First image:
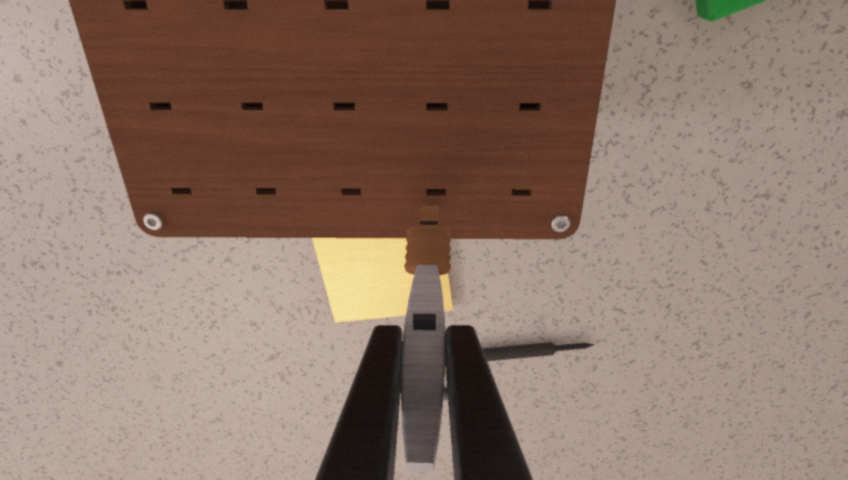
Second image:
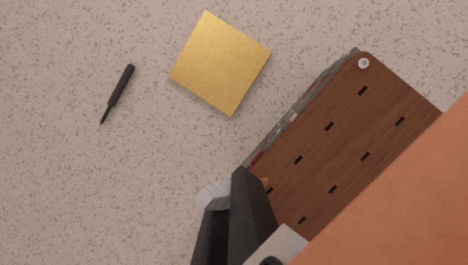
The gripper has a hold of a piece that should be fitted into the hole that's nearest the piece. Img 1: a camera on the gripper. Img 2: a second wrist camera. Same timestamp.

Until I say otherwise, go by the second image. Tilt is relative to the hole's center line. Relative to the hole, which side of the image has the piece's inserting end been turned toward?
Right

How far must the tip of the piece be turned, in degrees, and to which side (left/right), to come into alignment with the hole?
14 degrees, left

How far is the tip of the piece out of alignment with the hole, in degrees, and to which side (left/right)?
14 degrees, right

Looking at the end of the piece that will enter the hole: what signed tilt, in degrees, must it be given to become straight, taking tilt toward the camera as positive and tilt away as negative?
11°

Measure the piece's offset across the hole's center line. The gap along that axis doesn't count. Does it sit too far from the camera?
No.

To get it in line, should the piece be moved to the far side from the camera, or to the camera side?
To the far side from the camera, 3 mm.

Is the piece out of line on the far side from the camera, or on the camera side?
On the camera side, 3 mm.

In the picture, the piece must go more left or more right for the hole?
More right

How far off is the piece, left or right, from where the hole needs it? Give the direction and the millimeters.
2 mm left
